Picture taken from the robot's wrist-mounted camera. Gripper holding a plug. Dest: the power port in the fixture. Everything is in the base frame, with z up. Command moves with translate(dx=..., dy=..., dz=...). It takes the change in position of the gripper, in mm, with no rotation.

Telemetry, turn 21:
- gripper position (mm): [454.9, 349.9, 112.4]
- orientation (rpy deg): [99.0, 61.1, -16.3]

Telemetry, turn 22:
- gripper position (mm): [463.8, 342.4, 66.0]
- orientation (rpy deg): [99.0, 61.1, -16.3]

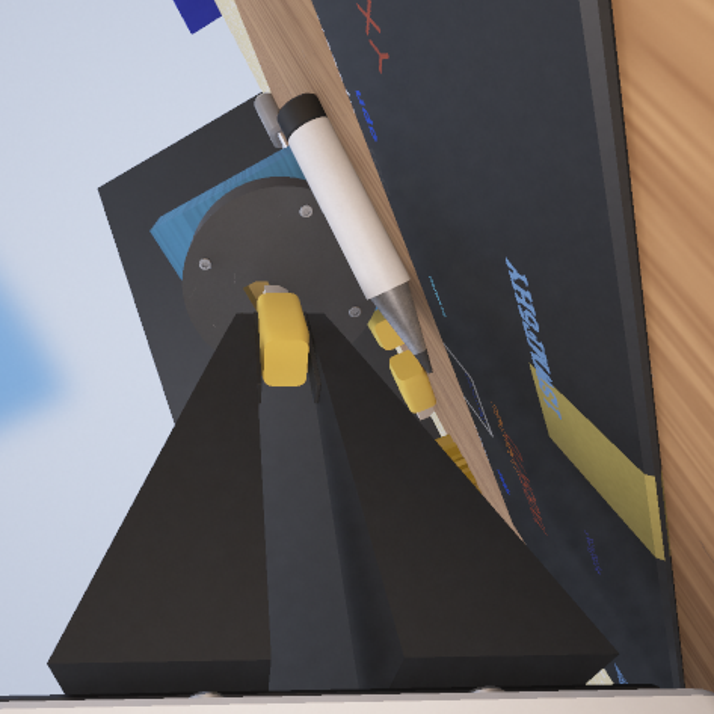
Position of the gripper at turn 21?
[454.9, 349.9, 112.4]
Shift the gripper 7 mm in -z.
translate(dx=0.0, dy=0.0, dz=-7.0)
